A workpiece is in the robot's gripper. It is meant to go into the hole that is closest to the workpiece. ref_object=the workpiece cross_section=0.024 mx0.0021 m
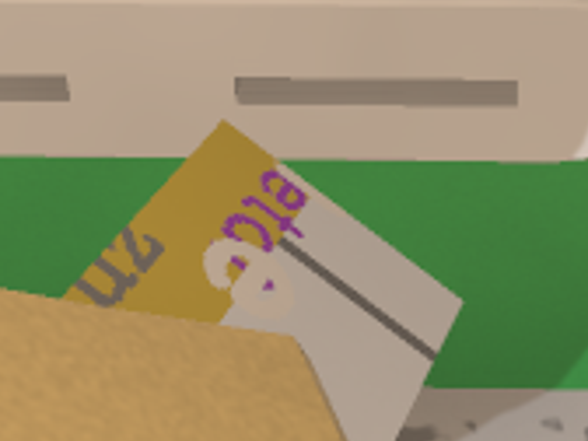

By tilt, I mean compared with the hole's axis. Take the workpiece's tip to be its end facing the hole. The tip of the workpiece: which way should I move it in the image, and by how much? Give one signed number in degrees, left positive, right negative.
17°
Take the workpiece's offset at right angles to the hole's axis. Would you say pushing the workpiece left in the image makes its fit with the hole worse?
Yes
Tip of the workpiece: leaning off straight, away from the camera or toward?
Away
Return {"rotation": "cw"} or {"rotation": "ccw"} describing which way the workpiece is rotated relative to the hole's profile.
{"rotation": "cw"}
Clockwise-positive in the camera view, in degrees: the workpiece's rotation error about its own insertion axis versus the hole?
32°
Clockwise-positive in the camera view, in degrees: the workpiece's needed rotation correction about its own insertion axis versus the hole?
-32°
